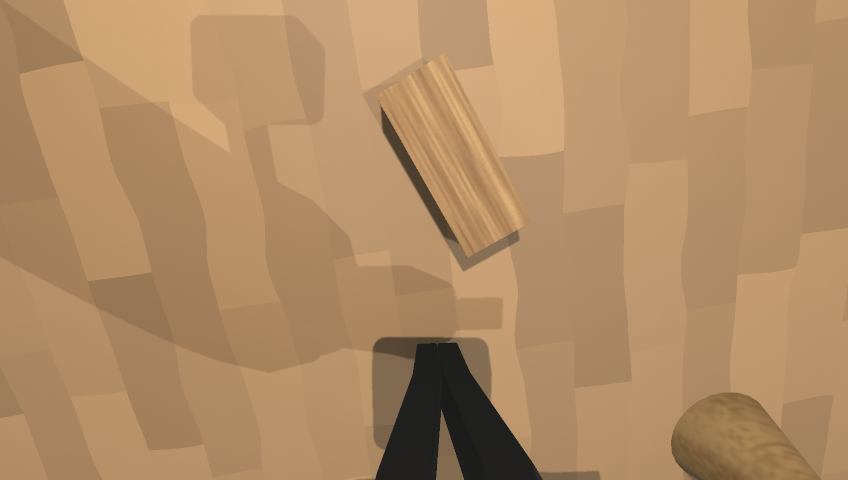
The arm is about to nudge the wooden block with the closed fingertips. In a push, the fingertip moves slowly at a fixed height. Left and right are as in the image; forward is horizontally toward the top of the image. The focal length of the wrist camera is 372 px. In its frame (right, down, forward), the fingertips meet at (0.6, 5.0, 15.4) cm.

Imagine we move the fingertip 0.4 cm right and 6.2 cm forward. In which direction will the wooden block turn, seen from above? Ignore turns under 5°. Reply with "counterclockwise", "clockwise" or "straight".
counterclockwise

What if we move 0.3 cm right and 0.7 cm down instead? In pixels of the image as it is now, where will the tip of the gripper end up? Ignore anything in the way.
(442, 352)

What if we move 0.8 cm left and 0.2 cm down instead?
(416, 359)

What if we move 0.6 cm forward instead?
(437, 348)
